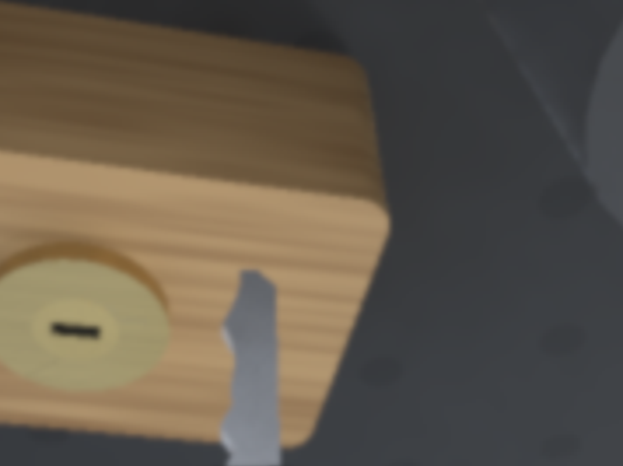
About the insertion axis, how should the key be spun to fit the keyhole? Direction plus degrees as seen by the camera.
CW 12°
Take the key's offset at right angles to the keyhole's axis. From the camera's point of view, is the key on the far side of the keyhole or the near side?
The near side
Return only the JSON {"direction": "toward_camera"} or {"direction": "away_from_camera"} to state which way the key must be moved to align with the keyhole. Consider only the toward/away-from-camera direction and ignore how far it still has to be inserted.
{"direction": "away_from_camera"}
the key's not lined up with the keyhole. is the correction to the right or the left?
to the left
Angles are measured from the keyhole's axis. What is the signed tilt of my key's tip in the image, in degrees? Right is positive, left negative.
2°
